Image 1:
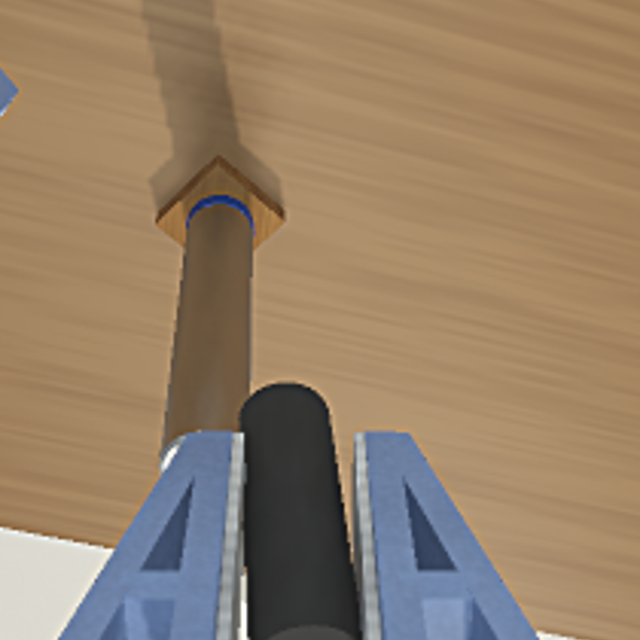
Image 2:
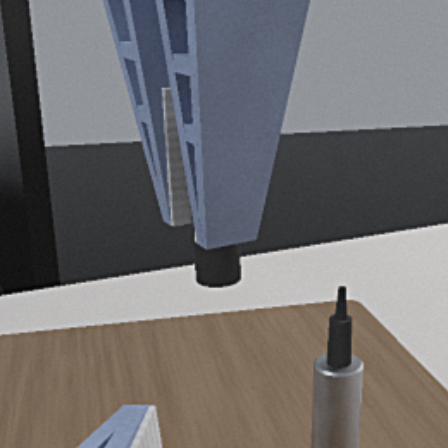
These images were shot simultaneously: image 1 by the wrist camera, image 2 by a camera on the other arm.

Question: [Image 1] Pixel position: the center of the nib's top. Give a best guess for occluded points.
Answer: (196, 578)

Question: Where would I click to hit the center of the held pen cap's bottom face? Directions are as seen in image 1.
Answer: (284, 418)

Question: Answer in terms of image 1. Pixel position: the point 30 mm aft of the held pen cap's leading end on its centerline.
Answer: (303, 614)

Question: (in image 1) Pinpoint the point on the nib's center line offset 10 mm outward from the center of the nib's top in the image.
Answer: (192, 639)

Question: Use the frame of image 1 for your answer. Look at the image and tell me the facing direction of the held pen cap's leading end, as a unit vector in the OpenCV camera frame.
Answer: [-0.07, -0.46, 0.89]

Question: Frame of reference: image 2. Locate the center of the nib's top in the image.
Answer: (342, 287)

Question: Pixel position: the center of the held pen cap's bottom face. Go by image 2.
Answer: (218, 280)

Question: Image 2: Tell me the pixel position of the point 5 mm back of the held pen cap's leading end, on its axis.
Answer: (217, 260)

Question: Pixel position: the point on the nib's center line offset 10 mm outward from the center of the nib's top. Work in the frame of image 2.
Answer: (344, 249)

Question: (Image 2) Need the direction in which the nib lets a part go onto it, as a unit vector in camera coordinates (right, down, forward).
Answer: [-0.05, 0.93, 0.36]

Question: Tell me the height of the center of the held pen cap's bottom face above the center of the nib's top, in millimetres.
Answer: 3.4 mm

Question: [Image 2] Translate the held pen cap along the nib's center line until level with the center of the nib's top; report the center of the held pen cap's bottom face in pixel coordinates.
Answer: (219, 293)

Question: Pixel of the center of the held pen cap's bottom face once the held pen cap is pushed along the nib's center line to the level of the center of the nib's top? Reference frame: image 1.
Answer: (283, 400)

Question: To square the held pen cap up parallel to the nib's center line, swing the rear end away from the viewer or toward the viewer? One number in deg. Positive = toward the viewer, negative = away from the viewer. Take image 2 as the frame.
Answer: 2

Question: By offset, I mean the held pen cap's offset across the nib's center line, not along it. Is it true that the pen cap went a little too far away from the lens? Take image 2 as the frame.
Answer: No

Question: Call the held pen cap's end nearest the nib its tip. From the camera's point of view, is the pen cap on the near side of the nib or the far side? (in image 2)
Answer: The near side.

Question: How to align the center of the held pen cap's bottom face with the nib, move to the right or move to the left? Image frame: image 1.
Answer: Left

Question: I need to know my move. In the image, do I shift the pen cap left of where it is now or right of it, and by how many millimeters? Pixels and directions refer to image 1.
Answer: Left of it, 10.1 mm
